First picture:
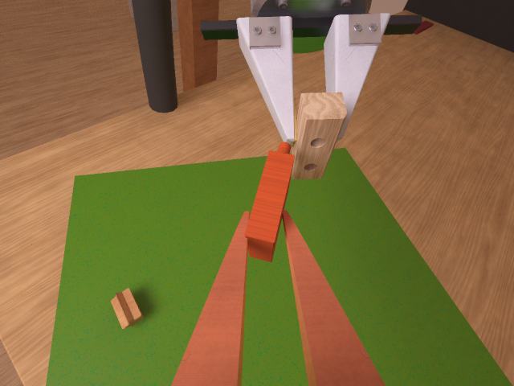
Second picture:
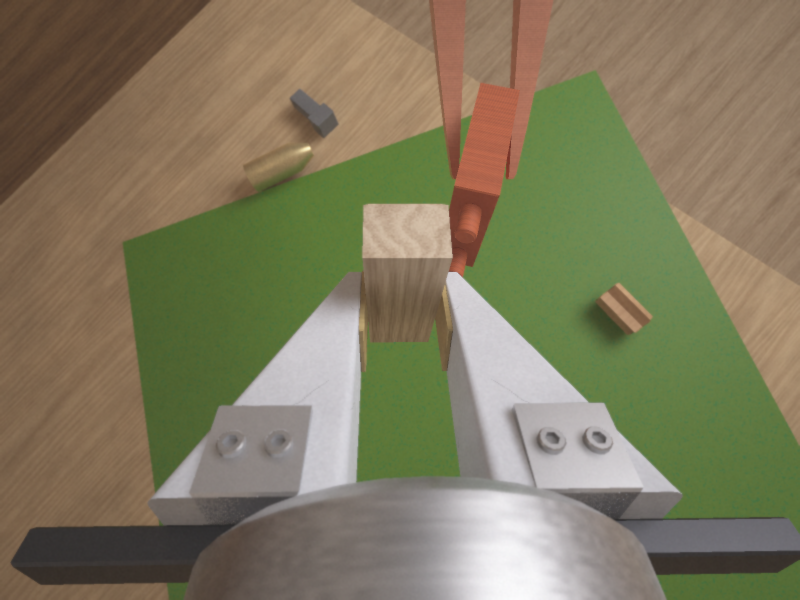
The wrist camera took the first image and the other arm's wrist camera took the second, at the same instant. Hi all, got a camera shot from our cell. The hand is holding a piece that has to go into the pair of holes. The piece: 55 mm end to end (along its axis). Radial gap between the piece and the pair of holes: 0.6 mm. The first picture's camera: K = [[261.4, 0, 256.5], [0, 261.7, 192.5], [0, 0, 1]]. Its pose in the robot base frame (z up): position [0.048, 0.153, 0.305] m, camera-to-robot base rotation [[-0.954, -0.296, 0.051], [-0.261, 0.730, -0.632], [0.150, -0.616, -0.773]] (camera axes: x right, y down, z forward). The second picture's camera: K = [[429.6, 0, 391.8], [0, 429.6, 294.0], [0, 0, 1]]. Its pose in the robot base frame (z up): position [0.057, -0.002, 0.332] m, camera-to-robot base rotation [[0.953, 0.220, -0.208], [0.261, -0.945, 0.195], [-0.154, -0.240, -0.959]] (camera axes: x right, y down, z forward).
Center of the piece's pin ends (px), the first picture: (283, 157)
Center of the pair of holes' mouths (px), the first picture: (313, 156)
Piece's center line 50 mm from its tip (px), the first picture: (262, 240)
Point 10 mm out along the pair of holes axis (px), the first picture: (316, 170)
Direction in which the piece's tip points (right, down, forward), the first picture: [0.25, -0.87, 0.42]
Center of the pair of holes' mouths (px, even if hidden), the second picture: (402, 263)
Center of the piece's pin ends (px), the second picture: (458, 259)
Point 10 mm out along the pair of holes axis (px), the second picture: (401, 235)
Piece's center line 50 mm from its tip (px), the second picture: (484, 143)
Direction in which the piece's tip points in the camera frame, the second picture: [-0.25, 0.87, -0.43]
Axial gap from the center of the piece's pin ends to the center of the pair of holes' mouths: 1 mm
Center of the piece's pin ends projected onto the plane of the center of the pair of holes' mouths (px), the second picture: (458, 262)
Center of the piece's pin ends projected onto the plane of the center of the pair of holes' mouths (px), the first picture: (283, 156)
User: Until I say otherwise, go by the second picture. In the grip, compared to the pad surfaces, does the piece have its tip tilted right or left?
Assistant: Left
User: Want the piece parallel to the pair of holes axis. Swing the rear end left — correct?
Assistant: Yes
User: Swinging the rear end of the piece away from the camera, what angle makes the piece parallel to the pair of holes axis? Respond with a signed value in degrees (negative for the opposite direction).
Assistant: -3
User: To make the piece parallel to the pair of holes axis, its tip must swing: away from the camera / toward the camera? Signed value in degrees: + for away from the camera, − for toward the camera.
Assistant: +3
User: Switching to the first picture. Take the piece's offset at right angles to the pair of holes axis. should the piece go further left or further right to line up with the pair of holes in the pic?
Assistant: further right
